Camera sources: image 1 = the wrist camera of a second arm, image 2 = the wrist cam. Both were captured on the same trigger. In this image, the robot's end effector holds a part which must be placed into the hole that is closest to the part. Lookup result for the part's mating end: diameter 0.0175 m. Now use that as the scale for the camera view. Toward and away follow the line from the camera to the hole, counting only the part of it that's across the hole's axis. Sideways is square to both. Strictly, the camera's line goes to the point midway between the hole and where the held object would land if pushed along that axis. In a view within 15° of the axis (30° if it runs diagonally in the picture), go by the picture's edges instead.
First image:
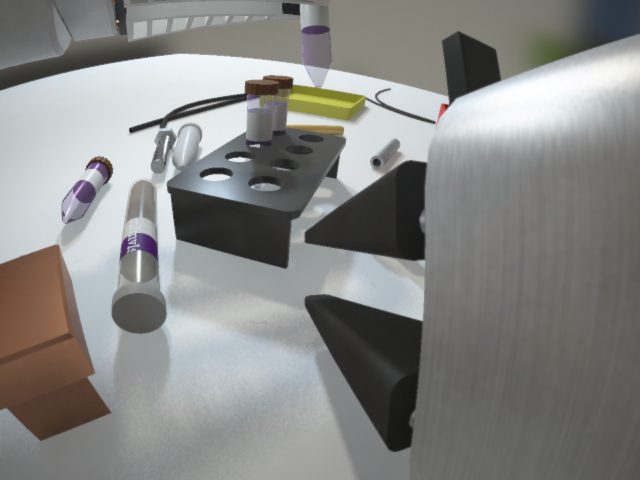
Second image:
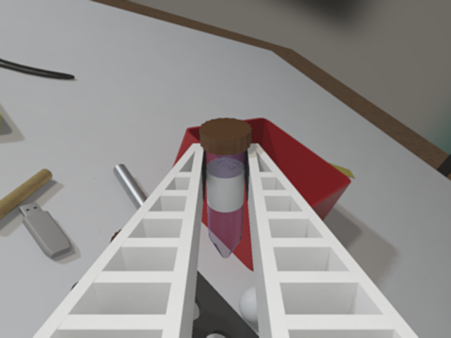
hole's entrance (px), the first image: (299, 149)
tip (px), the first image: (318, 86)
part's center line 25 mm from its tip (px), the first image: (316, 48)
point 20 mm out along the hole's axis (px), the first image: (302, 120)
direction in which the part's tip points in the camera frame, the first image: [0.05, 0.97, 0.25]
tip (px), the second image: (225, 255)
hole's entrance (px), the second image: (186, 306)
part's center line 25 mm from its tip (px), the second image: (225, 220)
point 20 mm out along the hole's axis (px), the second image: (197, 285)
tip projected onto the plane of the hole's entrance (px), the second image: (199, 301)
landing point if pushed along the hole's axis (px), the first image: (311, 153)
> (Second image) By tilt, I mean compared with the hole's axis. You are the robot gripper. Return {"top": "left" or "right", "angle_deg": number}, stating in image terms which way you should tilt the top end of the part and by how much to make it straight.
{"top": "right", "angle_deg": 20}
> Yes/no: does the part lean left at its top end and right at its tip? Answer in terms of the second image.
yes
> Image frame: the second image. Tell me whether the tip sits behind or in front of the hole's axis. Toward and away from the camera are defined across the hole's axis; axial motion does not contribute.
behind
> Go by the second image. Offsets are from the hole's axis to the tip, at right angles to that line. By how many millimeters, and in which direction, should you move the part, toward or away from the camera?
7.2 mm toward the camera
